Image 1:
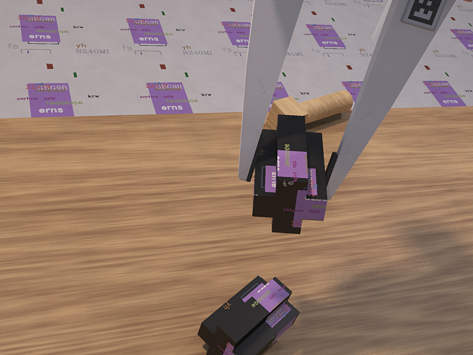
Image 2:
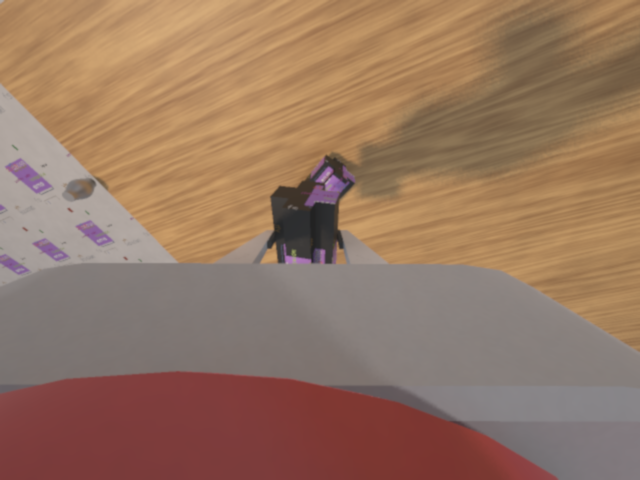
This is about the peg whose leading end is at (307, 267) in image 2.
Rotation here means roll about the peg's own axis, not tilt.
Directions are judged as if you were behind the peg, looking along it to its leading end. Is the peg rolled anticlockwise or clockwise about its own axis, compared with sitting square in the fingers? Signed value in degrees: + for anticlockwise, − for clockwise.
-13
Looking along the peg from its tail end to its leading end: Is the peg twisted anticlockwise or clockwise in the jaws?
Clockwise
